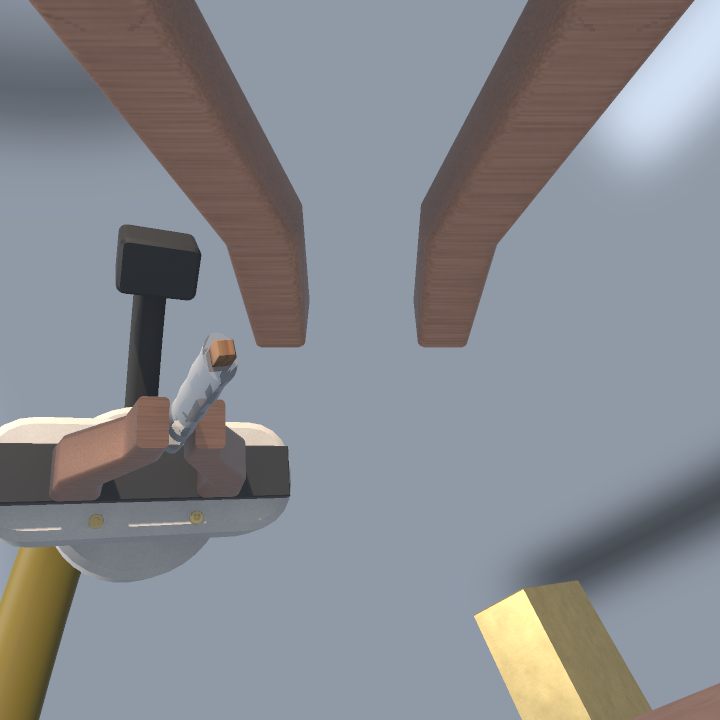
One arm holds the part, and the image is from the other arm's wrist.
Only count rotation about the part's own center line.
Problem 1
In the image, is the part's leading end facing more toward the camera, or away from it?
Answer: toward

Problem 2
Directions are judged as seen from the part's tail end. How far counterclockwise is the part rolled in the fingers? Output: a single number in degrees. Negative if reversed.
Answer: -10

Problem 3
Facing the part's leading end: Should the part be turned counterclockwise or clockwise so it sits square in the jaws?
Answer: clockwise

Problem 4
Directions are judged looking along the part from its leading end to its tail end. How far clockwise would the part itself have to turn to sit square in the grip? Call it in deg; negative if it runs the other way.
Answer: 10

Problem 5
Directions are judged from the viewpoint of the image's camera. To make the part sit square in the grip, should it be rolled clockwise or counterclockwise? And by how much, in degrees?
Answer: clockwise, 10 degrees
